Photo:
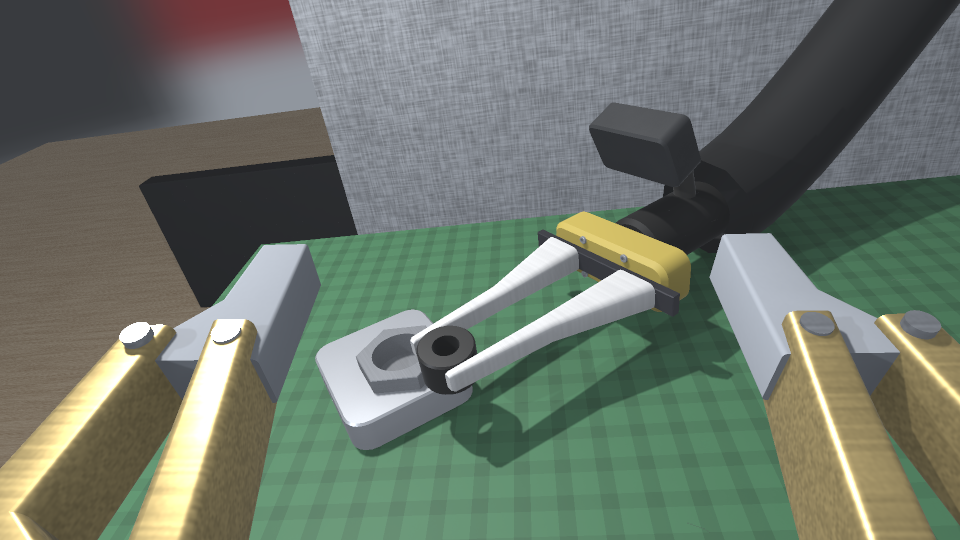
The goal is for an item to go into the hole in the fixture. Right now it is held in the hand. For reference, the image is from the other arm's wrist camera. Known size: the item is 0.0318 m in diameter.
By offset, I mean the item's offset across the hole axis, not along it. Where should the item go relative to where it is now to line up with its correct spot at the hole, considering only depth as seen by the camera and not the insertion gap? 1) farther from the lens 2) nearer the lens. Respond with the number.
1
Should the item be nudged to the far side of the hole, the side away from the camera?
Yes
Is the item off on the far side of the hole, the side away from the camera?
No
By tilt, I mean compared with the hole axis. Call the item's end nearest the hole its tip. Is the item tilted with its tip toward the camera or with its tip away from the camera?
It's tilted 6.6° with its tip away from the camera.
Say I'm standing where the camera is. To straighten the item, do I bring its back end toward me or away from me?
Away
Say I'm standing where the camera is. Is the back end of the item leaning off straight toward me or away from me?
Toward
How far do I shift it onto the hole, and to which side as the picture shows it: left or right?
26 mm to the left
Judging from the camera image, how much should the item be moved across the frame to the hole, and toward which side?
26 mm toward the left
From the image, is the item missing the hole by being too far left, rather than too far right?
No
